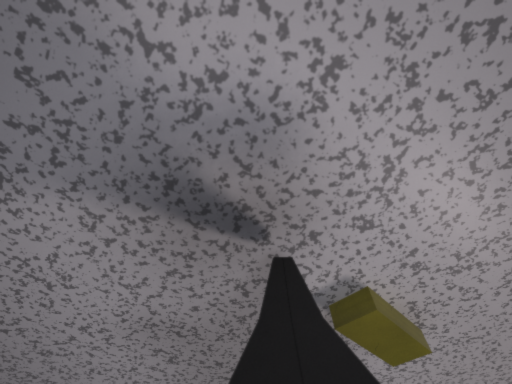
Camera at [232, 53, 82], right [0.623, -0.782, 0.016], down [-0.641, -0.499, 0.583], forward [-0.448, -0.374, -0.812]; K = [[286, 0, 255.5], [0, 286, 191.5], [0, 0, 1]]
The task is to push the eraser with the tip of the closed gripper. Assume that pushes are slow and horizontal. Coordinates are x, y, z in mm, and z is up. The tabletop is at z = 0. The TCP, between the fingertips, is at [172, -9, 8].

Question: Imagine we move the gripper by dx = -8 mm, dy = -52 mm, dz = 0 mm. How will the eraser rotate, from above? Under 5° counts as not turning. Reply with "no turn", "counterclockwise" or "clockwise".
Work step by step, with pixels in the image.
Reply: The push goes from [282, 261] to [354, 315].
In the image, it goes mostly right.
The center of mass is at [381, 329]. Projected to the push's height, it's at [383, 333].
The push's line passes through the center of mass.
Pushing right, through the center of mass, slides it with almost no turn.
Answer: no turn
